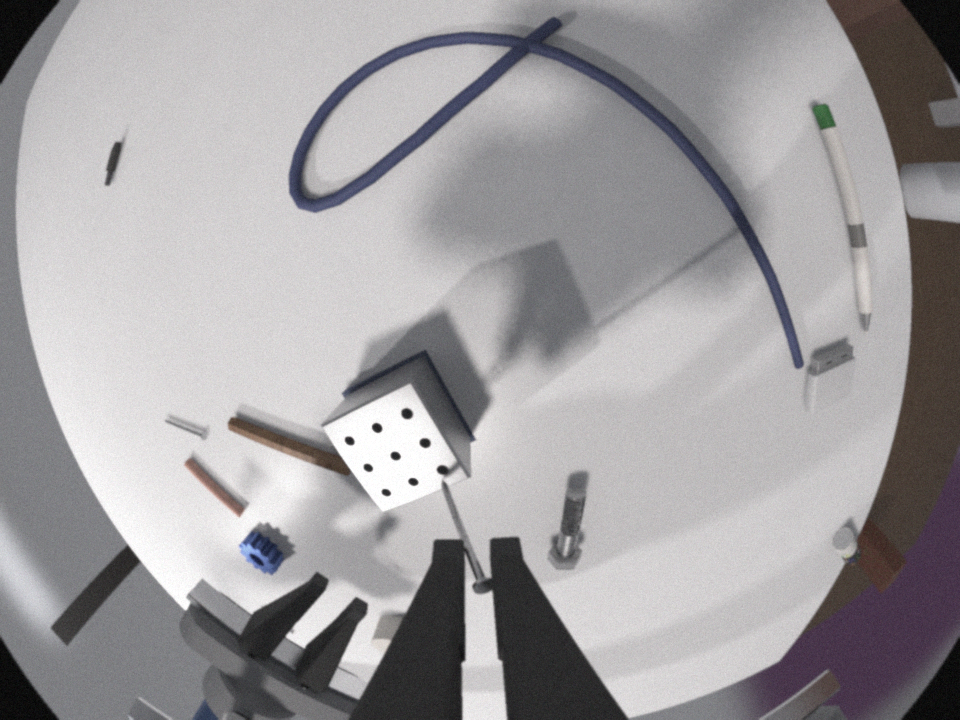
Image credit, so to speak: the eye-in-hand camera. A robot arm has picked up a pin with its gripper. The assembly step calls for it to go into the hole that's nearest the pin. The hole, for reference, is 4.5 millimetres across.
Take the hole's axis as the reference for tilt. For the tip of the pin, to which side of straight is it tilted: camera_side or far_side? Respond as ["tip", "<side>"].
["tip", "far_side"]
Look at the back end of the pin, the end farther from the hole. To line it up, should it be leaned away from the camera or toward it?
Away
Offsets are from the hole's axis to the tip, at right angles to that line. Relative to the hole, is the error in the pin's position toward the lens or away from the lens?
Away from the lens
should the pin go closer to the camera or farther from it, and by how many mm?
closer to the camera, 4.0 mm
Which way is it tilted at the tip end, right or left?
left
